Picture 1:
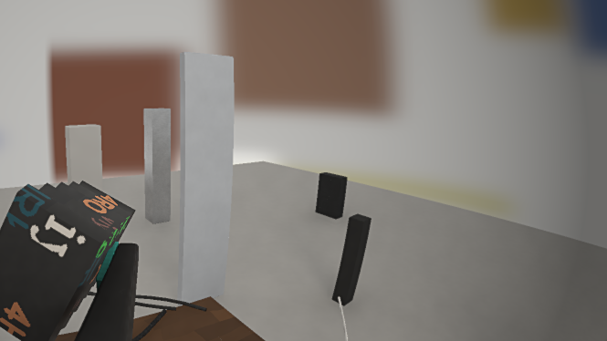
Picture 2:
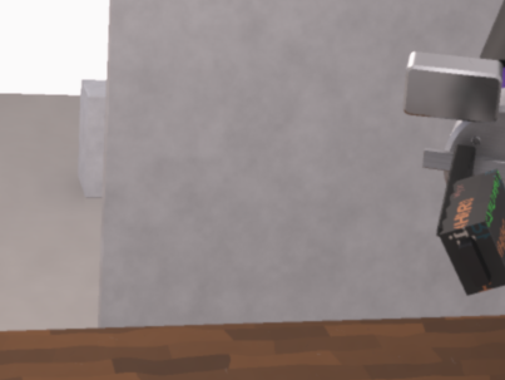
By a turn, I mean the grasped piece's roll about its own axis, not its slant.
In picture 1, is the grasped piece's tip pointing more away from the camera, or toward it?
away
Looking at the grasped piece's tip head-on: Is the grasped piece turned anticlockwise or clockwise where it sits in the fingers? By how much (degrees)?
anticlockwise, 28°
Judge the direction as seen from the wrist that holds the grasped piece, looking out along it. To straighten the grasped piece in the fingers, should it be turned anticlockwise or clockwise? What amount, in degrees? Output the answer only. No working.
anticlockwise, 28°
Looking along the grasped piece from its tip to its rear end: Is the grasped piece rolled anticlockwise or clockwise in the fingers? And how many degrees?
anticlockwise, 28°
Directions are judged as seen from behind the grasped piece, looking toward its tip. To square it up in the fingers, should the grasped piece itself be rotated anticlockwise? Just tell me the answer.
yes
